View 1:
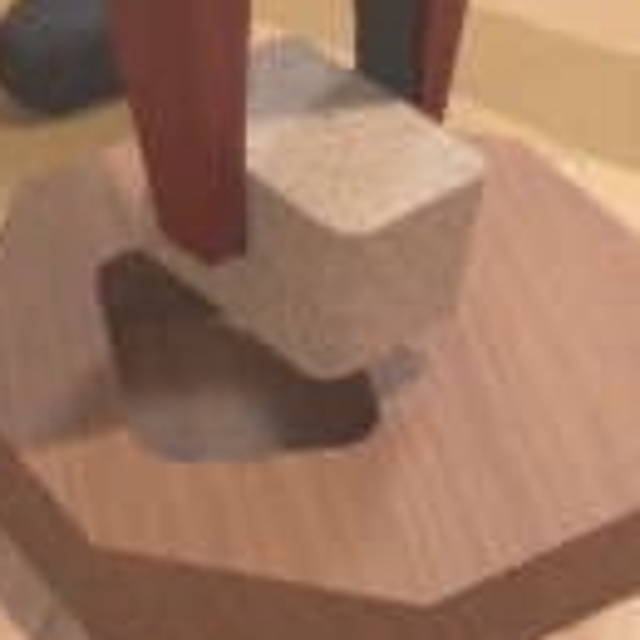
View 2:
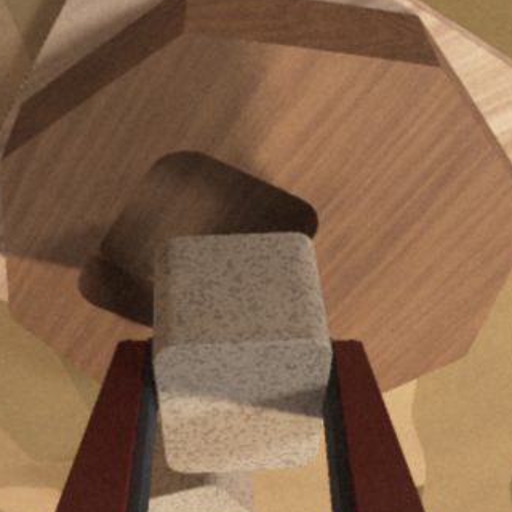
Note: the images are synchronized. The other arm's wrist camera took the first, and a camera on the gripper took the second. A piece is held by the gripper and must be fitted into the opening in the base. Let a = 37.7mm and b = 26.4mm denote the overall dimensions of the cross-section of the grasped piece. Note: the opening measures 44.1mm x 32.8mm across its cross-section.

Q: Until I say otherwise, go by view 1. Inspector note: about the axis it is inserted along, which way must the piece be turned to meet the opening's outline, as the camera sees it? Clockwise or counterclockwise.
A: clockwise
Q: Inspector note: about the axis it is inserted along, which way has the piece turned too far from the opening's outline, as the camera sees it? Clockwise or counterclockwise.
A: counterclockwise
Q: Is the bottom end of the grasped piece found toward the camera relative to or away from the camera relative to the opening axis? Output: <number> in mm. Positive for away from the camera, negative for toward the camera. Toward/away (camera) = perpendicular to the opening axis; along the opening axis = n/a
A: 3.2
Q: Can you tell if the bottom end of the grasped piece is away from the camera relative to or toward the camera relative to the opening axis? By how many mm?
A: 3.2 mm away
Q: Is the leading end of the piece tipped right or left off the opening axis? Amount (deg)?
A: 2.7 degrees left
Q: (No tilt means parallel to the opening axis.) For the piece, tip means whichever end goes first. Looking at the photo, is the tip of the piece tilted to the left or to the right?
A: To the left.
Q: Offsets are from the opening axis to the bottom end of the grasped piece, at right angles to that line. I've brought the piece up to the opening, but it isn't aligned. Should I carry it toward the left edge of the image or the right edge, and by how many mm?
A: The left edge, 7.6 mm
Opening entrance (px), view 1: [232, 343]
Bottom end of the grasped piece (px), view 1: [296, 273]
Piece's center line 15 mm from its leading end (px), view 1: [310, 180]
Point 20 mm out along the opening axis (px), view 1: [241, 223]
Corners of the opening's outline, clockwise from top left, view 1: [87, 253], [317, 232], [392, 442], [138, 467]
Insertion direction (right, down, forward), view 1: [0.01, 0.70, 0.71]
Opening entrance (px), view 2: [192, 257]
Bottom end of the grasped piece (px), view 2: [234, 308]
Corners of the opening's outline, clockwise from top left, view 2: [170, 137], [334, 214], [210, 350], [66, 294]
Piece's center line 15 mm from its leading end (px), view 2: [239, 376]
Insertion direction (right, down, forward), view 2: [-0.01, -0.61, 0.79]
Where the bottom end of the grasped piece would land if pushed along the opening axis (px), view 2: [234, 269]
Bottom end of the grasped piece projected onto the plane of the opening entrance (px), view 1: [290, 332]
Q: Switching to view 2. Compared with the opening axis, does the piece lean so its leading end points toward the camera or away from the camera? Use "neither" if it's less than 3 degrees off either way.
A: neither
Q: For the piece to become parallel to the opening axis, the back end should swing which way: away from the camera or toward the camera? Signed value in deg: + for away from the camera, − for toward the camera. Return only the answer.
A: -1.2
